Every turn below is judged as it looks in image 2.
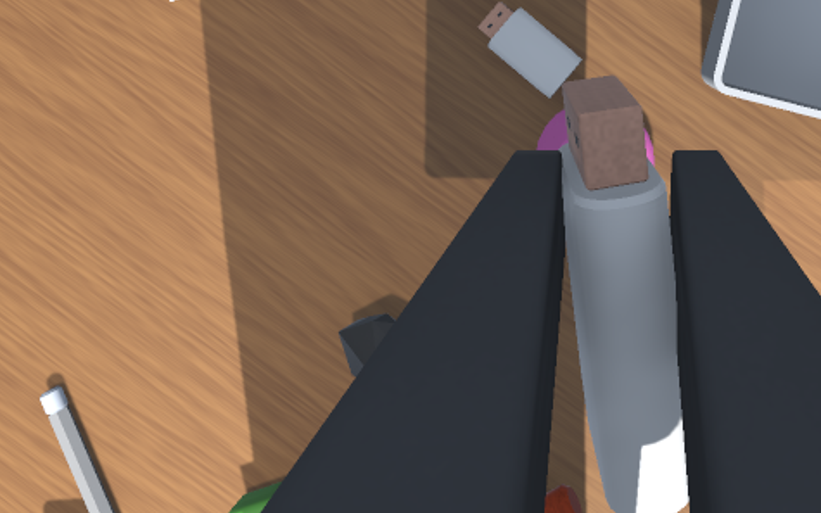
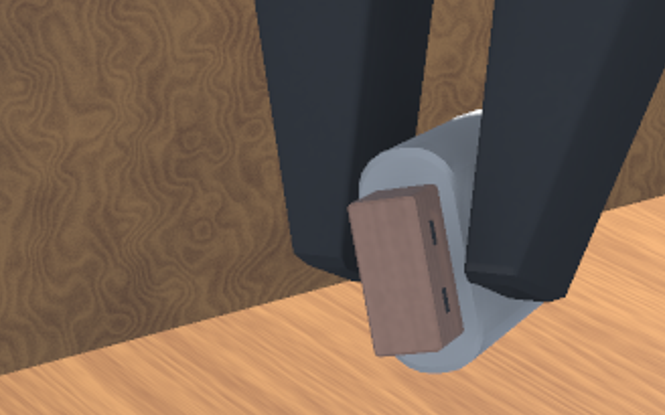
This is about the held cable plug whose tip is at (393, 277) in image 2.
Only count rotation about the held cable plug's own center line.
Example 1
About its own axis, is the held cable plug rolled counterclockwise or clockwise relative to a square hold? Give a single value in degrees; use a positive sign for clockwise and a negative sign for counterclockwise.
-10.8
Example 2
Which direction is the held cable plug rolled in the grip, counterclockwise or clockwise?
counterclockwise
